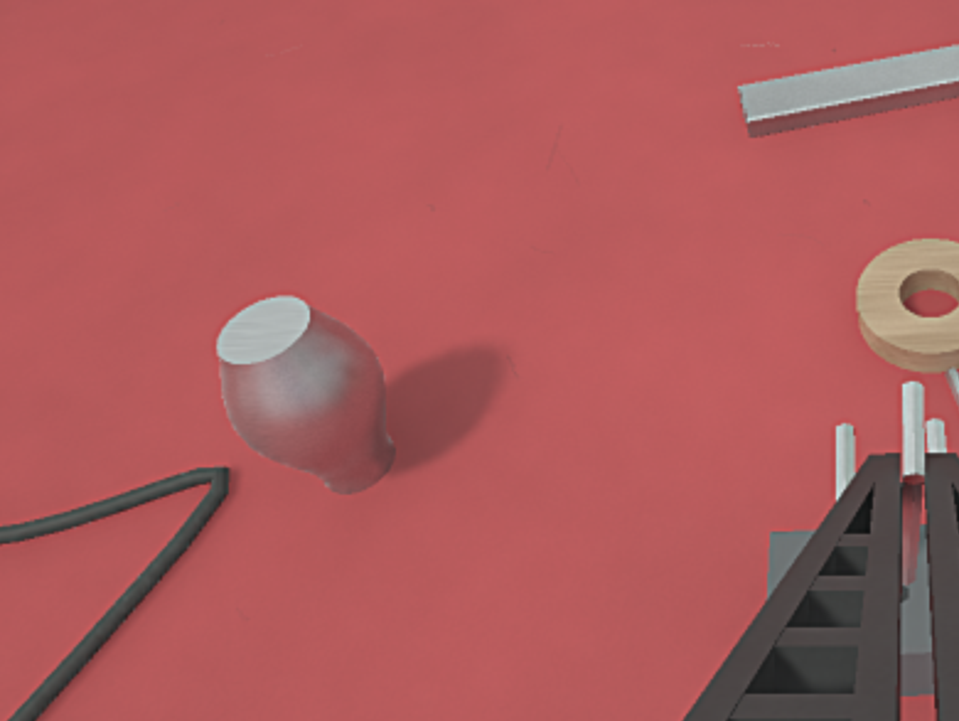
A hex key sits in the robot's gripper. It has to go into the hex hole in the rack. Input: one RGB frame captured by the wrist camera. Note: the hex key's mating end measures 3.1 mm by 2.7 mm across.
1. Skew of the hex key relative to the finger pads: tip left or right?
left
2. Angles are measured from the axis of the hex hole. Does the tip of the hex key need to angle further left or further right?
Further right
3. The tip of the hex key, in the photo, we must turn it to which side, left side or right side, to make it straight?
right
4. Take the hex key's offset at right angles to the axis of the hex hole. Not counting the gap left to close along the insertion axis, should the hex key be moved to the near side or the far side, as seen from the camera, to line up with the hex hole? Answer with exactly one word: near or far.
far
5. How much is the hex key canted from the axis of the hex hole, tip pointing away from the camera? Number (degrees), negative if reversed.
3
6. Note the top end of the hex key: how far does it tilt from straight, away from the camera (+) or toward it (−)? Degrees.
-3°
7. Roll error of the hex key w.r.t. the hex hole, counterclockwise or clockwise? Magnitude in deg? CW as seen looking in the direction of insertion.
Can't tell exactly from this view: probably between 19° clockwise and 13° counterclockwise. I'd look again from closer, or from another side.
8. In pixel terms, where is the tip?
(906, 576)
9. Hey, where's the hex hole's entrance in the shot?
(899, 592)
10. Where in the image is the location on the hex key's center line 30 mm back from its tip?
(913, 480)
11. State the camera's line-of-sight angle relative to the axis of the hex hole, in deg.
25°
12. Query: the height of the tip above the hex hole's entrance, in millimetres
14.1 mm
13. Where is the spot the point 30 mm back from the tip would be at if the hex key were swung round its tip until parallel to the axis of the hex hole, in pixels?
(901, 468)
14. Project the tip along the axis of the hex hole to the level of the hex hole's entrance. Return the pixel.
(908, 617)
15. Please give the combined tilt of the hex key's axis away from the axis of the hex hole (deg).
4°
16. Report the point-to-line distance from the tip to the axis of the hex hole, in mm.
4.3 mm
